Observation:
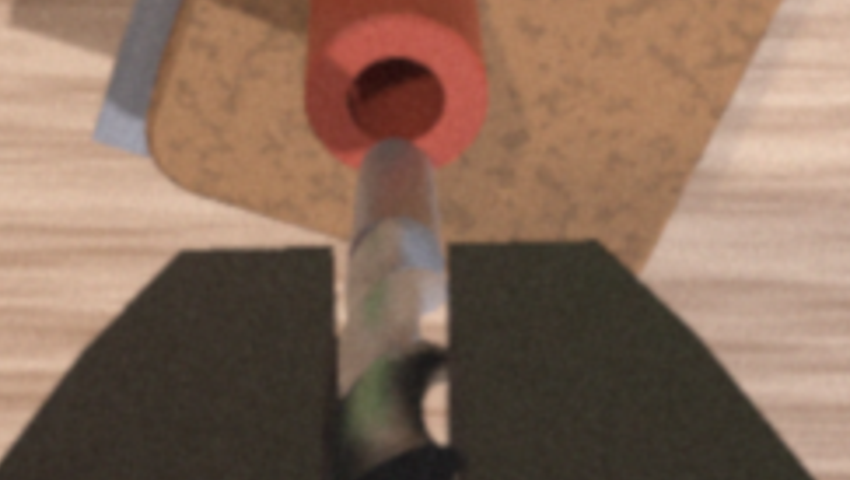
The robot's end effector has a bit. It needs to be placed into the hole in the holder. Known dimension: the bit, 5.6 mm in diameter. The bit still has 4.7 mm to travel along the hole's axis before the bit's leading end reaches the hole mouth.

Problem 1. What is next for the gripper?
Swing the bit's back end 20° away from the viewer, pivoting on its leading end. Move the bit 0.4 cm toward the viewer. Then slide it straight in.
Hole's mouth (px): (396, 100)
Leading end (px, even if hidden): (395, 174)
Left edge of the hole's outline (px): (346, 101)
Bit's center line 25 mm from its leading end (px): (395, 246)
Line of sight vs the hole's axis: 28°
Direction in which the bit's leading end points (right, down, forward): [-0.03, -0.13, 0.99]
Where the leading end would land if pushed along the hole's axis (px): (394, 143)
